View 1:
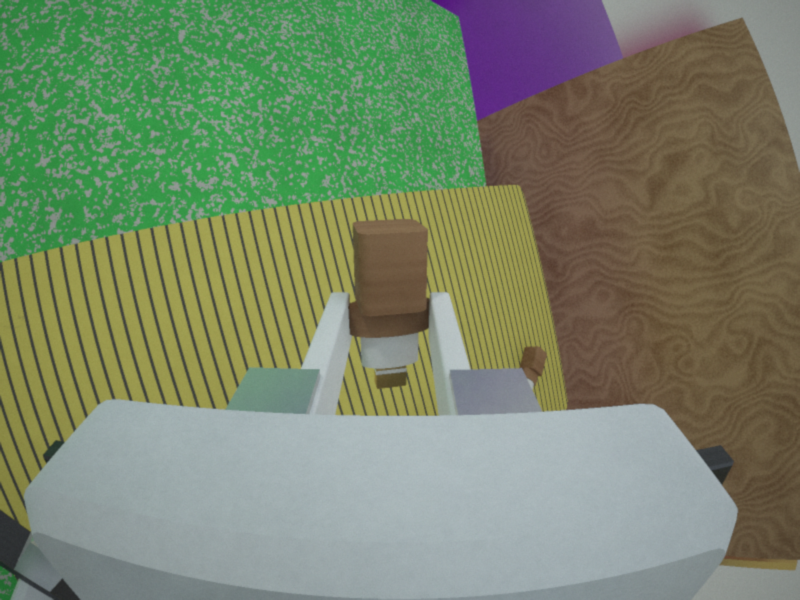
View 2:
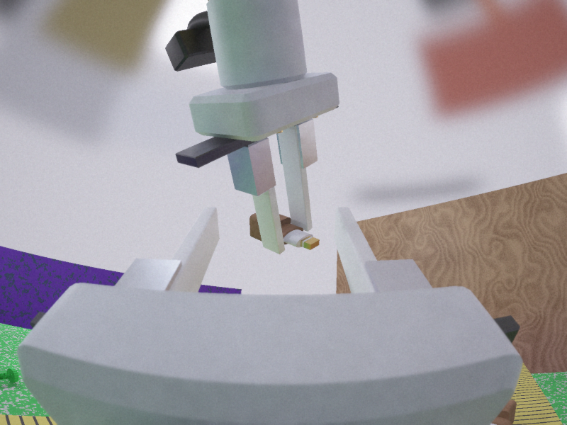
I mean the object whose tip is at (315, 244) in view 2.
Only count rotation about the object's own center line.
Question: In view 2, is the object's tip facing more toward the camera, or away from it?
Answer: toward

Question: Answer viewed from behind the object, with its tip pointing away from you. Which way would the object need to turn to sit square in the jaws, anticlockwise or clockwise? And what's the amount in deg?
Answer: 13 deg clockwise

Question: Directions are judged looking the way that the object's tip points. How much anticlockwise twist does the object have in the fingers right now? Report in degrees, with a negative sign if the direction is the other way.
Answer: 13

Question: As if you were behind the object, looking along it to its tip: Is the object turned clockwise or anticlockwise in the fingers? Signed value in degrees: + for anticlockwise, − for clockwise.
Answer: 13
